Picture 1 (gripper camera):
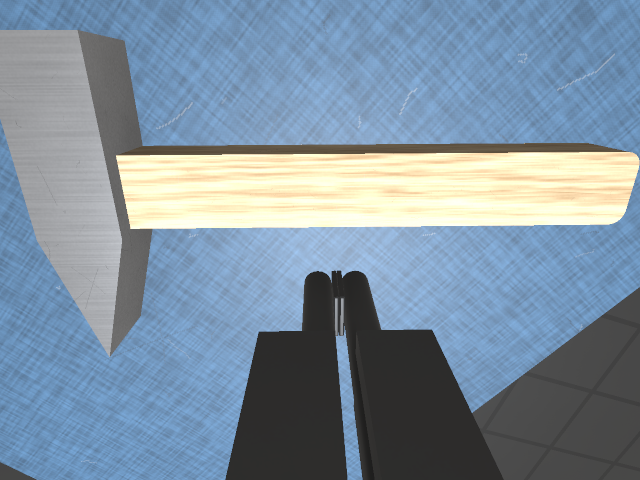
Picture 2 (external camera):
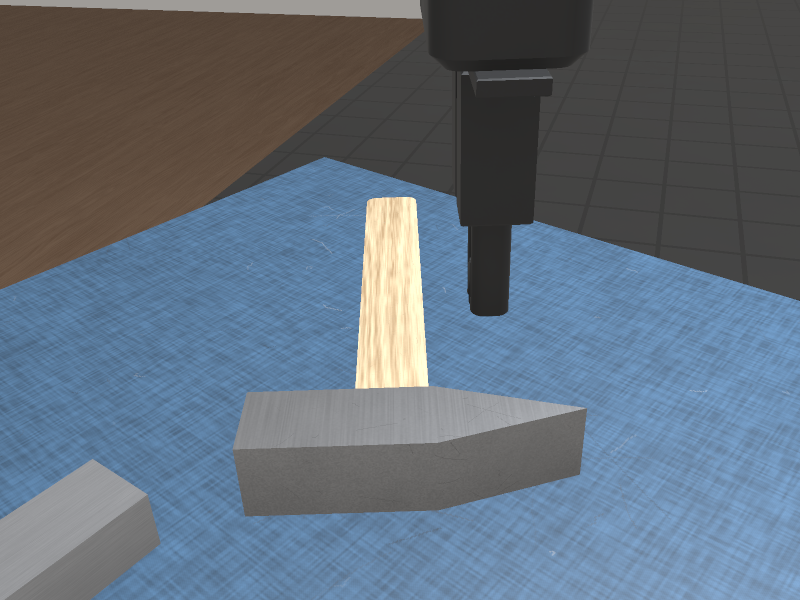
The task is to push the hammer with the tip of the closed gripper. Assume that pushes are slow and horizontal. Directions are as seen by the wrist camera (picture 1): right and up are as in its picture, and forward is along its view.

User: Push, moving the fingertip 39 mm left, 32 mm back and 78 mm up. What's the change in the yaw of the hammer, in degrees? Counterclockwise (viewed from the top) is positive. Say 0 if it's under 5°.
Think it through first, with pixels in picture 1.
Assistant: The push goes from [336, 288] to [216, 53].
In picture 1, it goes mostly up.
The center of mass is at [118, 178]. Projected to the push's height, it's at [114, 180].
The push's line passes right of the center of mass.
Pushing up, right of the center of mass, turns it counterclockwise.
Answer: 55
